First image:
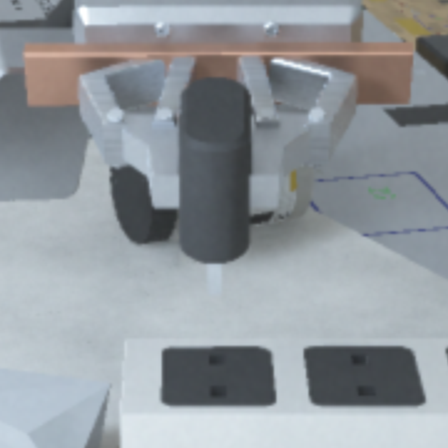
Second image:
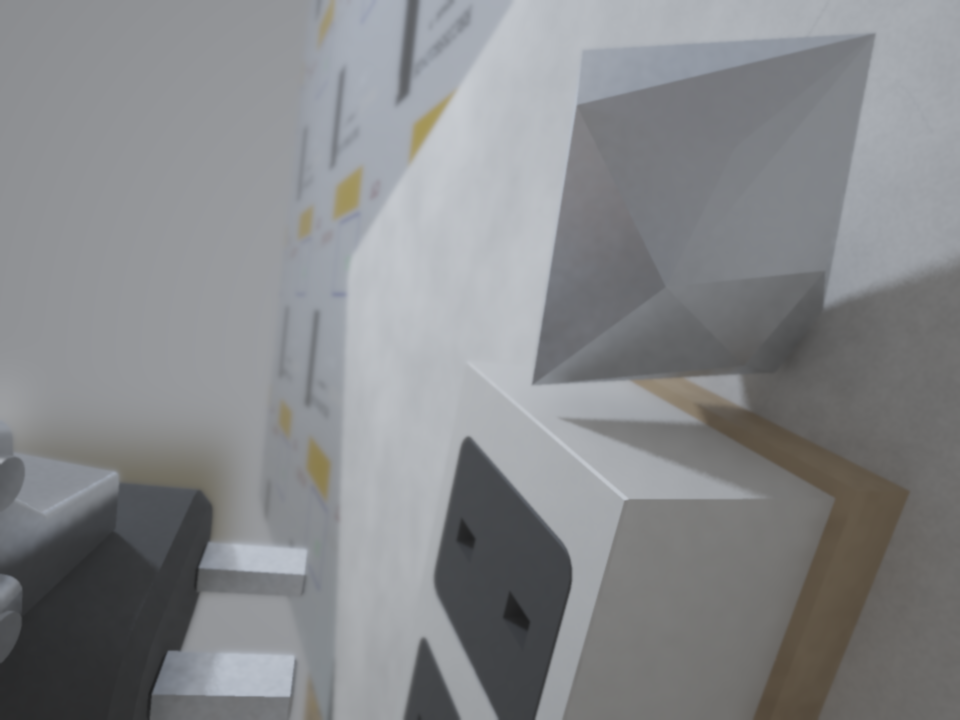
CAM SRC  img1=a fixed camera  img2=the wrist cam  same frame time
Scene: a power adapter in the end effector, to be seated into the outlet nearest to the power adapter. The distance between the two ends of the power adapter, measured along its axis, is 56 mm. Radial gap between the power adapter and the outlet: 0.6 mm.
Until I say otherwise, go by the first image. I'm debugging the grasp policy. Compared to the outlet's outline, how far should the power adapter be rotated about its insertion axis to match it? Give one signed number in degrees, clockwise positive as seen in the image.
-1.8°
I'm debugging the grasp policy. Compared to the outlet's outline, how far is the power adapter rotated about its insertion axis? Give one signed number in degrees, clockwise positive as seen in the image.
1.8°
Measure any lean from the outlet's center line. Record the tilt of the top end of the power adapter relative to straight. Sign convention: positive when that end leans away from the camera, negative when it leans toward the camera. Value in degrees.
-10.7°
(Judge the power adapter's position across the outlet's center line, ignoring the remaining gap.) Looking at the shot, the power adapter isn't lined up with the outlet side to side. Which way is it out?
Left
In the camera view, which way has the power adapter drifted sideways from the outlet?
To the left
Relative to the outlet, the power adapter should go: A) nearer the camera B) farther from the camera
A
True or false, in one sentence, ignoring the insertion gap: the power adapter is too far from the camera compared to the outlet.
True, it is too far from the camera.
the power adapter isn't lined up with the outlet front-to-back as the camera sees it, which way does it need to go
forward, toward the camera
